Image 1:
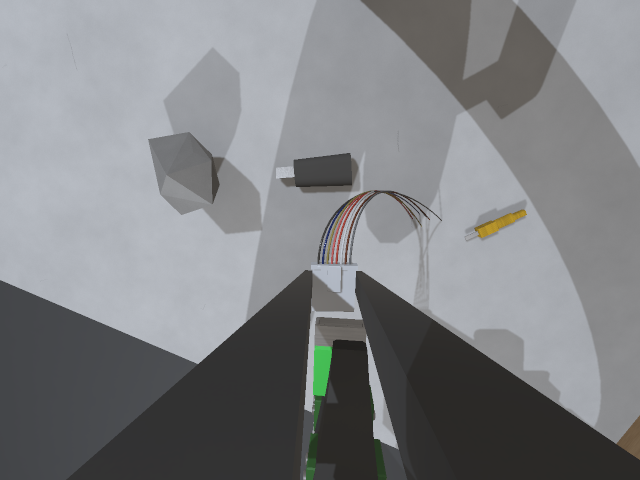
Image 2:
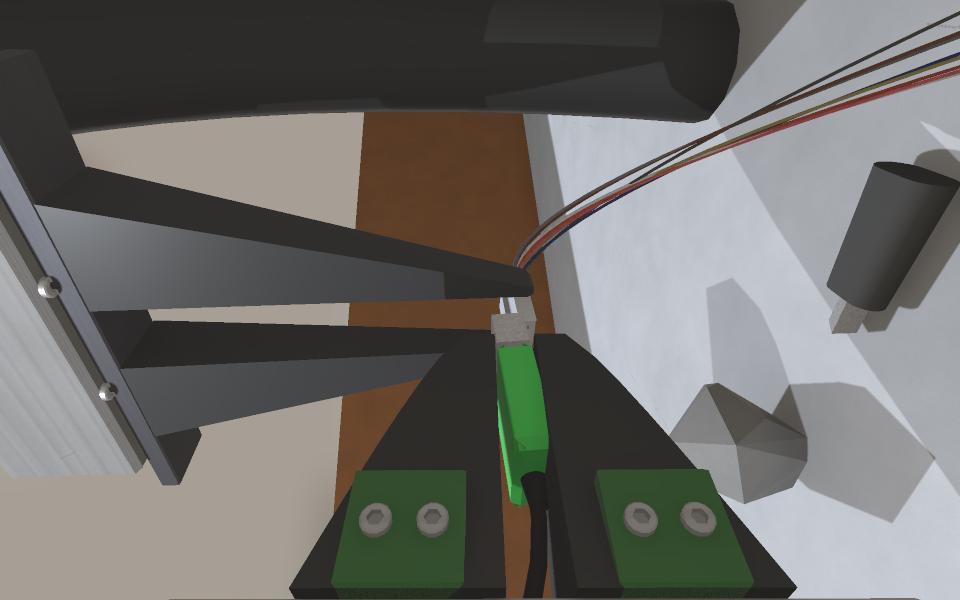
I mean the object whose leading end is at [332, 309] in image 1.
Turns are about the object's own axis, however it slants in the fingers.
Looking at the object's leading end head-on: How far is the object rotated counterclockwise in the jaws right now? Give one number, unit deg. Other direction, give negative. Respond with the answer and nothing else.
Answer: 0
